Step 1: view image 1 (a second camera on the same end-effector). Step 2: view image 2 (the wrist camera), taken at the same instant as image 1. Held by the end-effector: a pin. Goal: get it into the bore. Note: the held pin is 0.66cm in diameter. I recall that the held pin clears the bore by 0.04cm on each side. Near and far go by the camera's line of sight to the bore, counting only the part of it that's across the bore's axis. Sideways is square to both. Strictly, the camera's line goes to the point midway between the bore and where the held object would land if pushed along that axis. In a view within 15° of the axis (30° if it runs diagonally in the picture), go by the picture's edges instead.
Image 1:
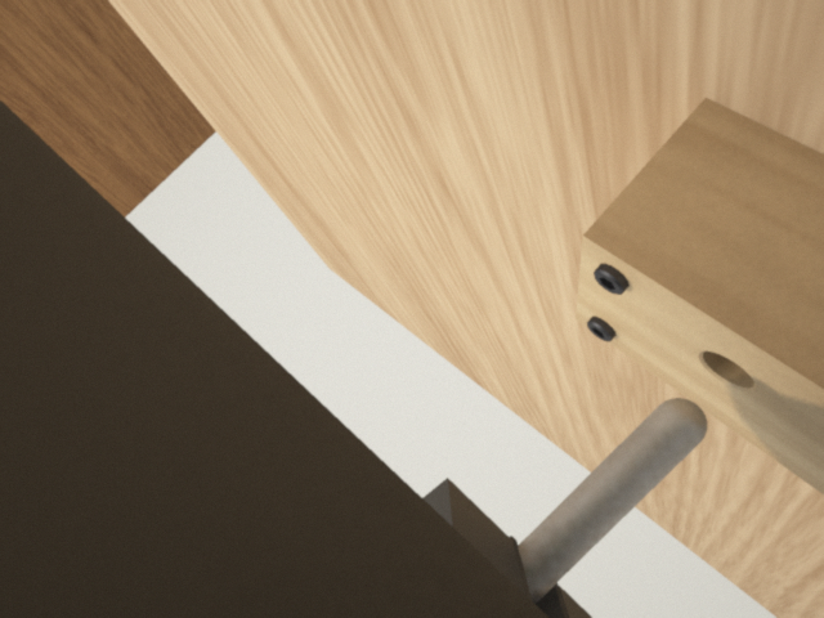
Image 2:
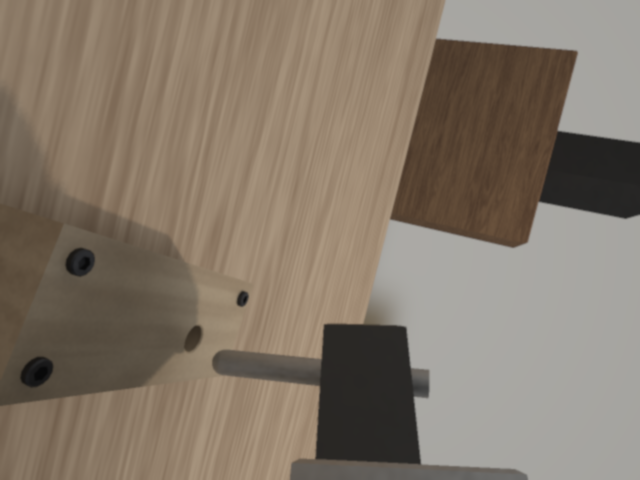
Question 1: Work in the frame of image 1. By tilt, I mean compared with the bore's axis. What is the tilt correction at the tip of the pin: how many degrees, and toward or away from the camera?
13° away from the camera

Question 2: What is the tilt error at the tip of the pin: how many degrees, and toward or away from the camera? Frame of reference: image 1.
13° toward the camera

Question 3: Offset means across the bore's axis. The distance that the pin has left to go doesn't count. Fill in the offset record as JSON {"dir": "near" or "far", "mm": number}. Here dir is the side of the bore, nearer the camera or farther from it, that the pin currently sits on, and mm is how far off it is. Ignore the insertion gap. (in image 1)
{"dir": "near", "mm": 3.5}

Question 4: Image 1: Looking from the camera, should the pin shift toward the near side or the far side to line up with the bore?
Far side

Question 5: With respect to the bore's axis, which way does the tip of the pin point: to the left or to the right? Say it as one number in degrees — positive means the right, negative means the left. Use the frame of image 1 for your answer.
+6

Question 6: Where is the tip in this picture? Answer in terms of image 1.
(697, 405)

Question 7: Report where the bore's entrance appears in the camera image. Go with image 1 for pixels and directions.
(726, 371)

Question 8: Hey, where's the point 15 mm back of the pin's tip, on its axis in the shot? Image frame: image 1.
(614, 487)

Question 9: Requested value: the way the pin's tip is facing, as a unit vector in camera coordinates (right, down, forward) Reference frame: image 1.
[0.68, -0.73, -0.09]

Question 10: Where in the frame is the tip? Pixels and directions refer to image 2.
(213, 361)

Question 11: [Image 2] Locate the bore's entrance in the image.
(194, 339)

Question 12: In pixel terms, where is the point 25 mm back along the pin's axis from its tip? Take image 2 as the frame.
(306, 370)

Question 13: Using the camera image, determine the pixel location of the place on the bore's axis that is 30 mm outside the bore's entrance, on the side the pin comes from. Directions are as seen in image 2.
(294, 377)

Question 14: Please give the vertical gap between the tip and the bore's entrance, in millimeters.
7.4

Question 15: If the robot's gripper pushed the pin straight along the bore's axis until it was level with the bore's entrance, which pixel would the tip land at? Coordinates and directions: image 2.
(190, 351)

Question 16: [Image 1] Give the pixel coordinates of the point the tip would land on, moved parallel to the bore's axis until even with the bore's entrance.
(732, 362)

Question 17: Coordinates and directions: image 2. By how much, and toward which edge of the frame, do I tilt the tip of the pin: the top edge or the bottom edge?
14° toward the top edge

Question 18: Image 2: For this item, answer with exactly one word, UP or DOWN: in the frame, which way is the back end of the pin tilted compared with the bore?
UP
